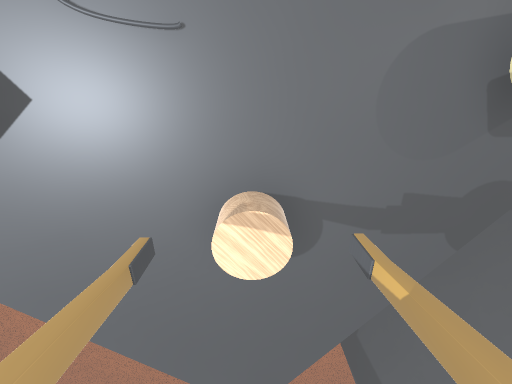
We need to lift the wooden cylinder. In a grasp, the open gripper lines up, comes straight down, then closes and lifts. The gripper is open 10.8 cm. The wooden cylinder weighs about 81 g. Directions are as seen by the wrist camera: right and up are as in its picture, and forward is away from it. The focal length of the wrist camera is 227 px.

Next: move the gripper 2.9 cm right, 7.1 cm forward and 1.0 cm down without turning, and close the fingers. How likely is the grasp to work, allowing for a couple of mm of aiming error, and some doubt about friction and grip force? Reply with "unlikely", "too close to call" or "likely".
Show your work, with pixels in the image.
Open fingertips: (225, 238) and (349, 236)
Their height above the table: 2.5 cm
Way in: a finger hits the wooden cylinder at (223, 254).
Answer: unlikely

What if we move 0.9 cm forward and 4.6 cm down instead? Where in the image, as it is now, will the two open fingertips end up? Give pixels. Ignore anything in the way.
(160, 320) and (343, 316)

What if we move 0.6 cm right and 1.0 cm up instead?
(165, 226) and (360, 223)

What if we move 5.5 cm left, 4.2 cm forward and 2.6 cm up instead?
(104, 197) and (252, 194)

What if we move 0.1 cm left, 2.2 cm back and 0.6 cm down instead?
(130, 270) and (367, 265)

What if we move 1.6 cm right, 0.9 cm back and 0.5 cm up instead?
(177, 240) and (387, 236)

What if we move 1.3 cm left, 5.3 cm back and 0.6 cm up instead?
(35, 266) and (377, 259)

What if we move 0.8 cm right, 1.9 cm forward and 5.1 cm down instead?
(180, 318) and (350, 314)

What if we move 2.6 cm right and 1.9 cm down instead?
(202, 280) and (397, 275)
